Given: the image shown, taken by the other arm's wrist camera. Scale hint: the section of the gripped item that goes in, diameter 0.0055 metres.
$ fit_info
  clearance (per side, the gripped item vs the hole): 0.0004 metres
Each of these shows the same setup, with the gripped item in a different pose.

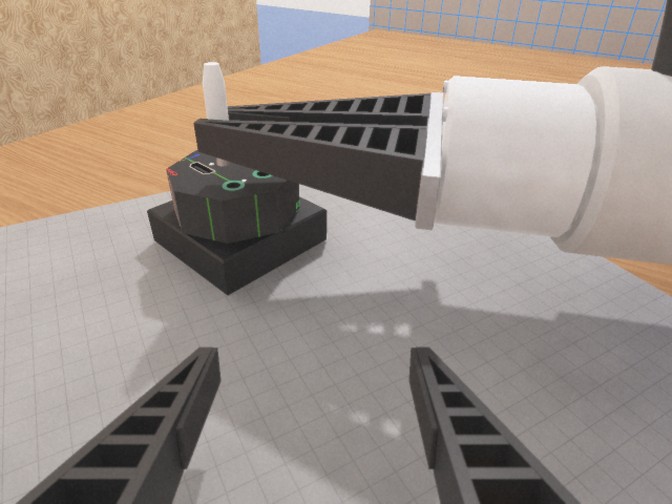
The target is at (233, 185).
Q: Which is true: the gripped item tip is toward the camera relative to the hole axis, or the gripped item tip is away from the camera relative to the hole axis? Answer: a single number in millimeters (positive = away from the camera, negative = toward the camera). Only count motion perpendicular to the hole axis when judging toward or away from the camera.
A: 3.5

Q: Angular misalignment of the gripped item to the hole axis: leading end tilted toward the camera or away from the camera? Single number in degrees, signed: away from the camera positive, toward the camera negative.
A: -3

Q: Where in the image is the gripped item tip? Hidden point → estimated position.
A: (223, 165)

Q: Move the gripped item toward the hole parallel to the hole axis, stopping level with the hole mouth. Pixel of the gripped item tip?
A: (225, 182)

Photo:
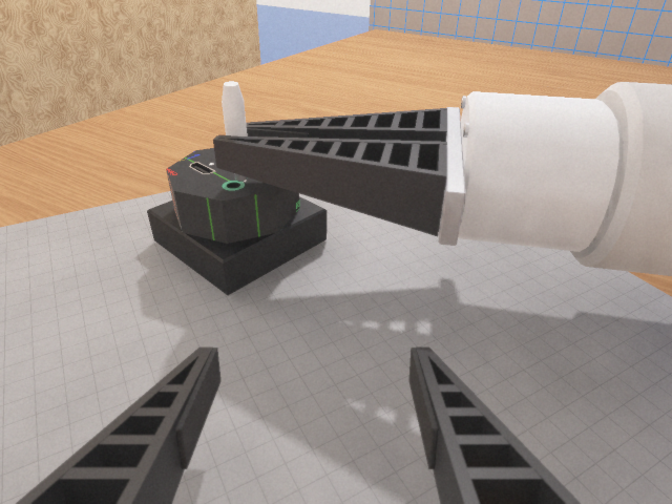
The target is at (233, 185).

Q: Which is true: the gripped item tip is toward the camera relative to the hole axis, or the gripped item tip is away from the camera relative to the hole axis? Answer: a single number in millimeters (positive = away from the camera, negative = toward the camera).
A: 0.5

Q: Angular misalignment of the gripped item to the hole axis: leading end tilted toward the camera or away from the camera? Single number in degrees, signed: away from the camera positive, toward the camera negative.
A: 3

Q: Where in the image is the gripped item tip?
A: (241, 179)

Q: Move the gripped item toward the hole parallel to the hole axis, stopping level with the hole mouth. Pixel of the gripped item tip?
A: (241, 184)

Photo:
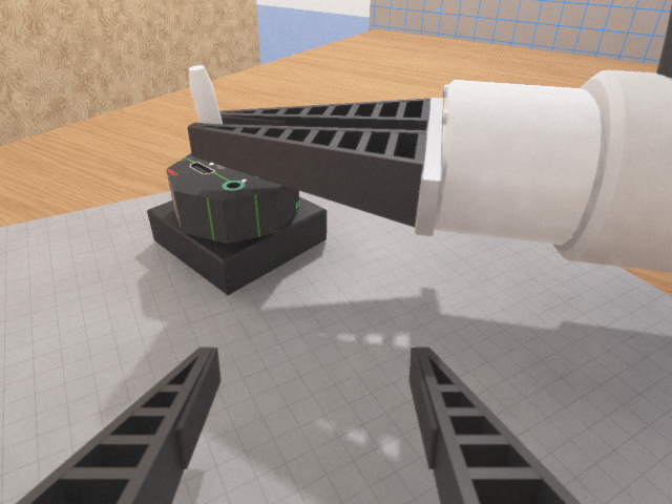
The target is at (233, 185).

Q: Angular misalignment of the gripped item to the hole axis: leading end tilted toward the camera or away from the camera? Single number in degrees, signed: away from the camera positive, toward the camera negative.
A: 2

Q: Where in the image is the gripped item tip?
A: (223, 167)

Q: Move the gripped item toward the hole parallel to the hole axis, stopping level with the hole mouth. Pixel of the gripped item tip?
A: (225, 186)

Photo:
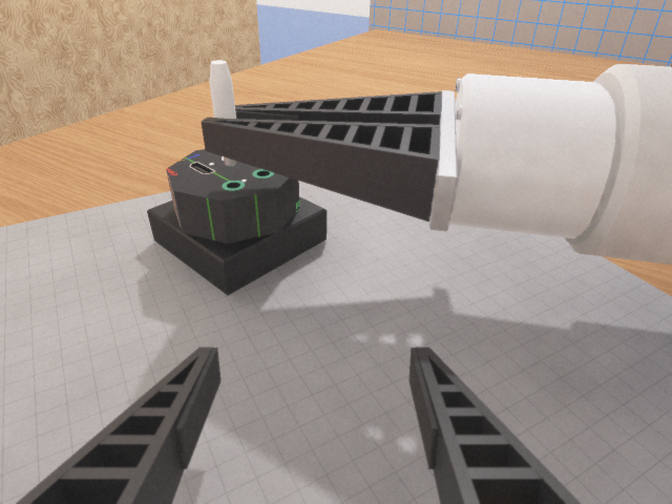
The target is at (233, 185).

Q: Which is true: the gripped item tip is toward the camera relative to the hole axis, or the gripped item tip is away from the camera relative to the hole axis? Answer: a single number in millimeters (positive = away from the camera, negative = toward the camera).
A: 0.0

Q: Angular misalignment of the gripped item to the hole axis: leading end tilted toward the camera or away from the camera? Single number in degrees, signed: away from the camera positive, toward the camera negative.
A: 0

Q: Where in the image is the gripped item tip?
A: (231, 164)

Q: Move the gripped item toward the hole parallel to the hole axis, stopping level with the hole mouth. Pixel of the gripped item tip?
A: (233, 185)

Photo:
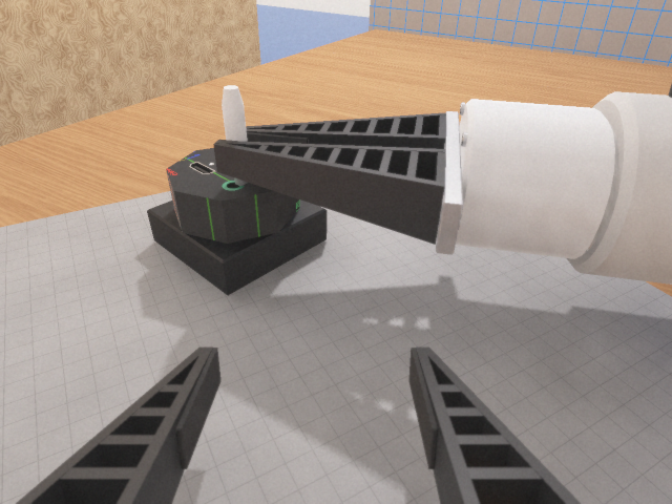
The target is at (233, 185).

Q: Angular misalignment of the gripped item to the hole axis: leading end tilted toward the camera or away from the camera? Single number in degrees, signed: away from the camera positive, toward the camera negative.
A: 0

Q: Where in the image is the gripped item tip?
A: (241, 184)

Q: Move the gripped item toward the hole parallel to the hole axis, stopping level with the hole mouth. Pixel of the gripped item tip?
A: (241, 184)

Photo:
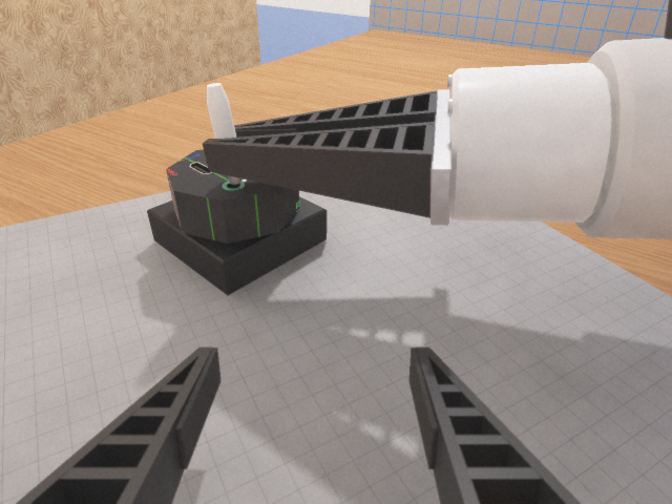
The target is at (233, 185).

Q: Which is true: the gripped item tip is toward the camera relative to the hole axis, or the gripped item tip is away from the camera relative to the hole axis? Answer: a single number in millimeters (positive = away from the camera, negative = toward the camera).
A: -0.7

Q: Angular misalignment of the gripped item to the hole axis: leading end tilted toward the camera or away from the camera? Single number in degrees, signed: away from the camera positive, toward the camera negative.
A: -4

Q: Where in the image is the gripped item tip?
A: (236, 183)

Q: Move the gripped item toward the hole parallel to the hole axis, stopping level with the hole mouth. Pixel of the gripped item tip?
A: (236, 185)

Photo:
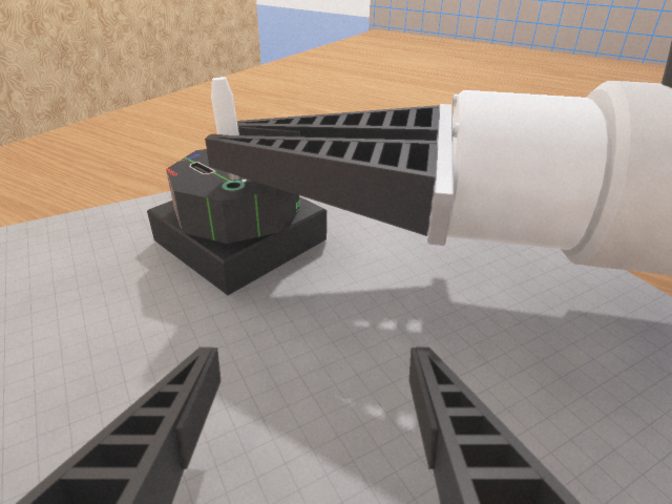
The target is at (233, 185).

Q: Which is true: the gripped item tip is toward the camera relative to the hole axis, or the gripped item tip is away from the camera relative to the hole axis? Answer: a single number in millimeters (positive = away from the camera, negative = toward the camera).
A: -0.6

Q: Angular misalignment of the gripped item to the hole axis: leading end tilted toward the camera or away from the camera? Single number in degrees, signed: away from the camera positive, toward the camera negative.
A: -7

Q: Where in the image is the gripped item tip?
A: (235, 179)

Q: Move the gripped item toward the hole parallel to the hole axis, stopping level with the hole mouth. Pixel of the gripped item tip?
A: (236, 185)

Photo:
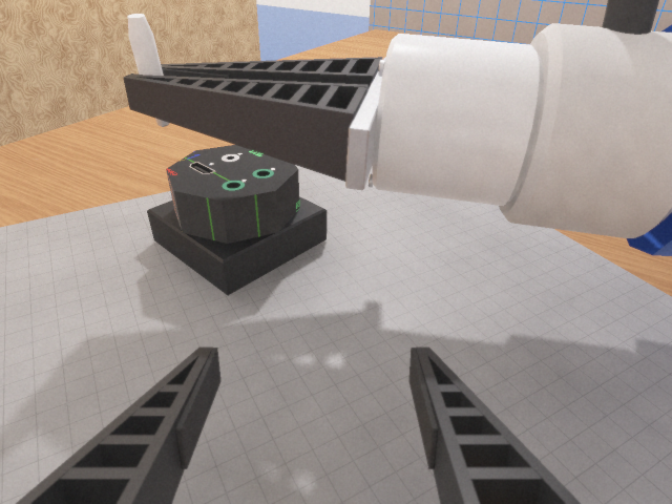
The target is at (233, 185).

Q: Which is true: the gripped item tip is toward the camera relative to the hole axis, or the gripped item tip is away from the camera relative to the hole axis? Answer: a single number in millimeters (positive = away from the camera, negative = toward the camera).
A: 11.5

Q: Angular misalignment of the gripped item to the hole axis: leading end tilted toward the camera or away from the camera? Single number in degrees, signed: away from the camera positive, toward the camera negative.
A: 6

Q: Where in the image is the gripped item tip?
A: (164, 124)

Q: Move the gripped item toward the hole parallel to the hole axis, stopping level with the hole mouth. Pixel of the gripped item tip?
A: (175, 180)
